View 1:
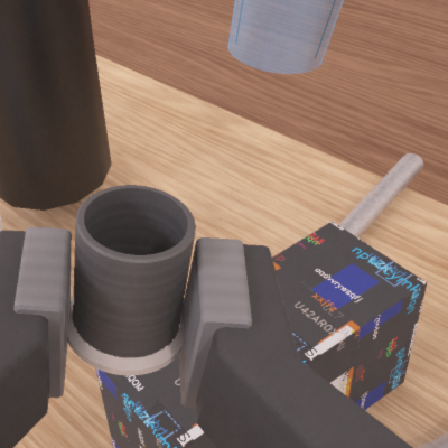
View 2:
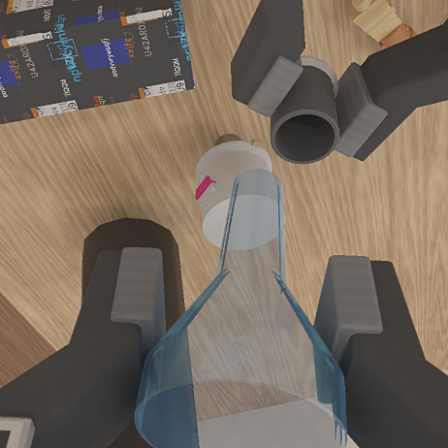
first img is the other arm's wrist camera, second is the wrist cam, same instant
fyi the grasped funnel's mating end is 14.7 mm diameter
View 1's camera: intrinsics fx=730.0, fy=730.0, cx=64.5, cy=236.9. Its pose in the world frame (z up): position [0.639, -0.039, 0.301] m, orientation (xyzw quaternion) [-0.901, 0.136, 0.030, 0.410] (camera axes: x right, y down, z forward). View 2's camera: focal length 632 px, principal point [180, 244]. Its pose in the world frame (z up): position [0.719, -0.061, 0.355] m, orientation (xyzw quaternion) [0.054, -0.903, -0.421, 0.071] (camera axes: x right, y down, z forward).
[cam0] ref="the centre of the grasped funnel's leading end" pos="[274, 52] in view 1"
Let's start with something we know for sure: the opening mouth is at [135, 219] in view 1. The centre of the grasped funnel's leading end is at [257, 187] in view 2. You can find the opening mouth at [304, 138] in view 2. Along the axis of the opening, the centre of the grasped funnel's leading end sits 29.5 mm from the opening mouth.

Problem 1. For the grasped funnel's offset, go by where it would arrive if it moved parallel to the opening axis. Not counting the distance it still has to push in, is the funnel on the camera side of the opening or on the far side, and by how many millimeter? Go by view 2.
On the camera side, 9.3 mm.
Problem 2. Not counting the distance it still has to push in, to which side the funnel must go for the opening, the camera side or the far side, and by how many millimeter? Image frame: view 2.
To the far side, 9.3 mm.
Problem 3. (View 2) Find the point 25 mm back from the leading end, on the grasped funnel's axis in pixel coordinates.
[251, 269]
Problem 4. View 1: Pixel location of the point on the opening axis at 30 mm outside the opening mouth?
[153, 39]
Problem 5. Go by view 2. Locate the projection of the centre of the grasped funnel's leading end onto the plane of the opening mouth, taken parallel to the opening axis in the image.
[258, 113]
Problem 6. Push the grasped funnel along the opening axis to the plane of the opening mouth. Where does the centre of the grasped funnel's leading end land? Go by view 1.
[235, 229]
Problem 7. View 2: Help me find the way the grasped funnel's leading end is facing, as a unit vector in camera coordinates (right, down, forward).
[0.13, -0.74, 0.66]
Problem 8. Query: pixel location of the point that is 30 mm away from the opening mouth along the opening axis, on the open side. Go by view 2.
[310, 215]
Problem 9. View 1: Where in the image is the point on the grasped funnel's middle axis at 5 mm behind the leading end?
[284, 14]
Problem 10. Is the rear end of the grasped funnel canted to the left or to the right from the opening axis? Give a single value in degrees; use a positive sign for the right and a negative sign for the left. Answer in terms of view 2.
-3
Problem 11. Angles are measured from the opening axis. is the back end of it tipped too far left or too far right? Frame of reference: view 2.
left
